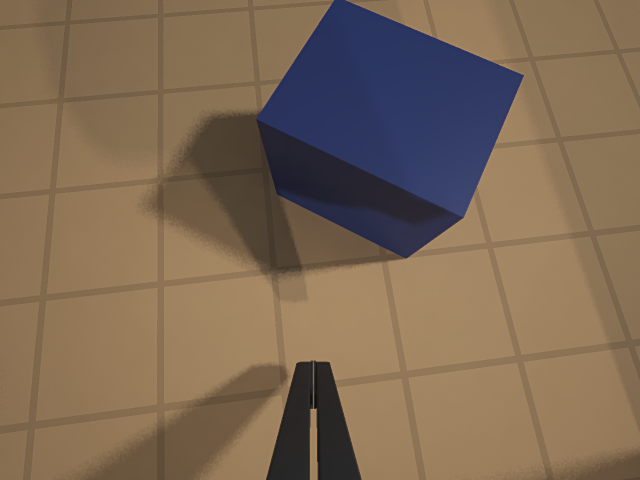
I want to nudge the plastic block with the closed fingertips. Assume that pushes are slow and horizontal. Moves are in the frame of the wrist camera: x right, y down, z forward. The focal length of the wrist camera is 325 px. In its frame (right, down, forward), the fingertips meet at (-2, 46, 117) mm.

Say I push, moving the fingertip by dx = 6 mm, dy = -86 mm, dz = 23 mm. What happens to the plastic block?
It slides, and turns clockwise by about 30° (seen from above).
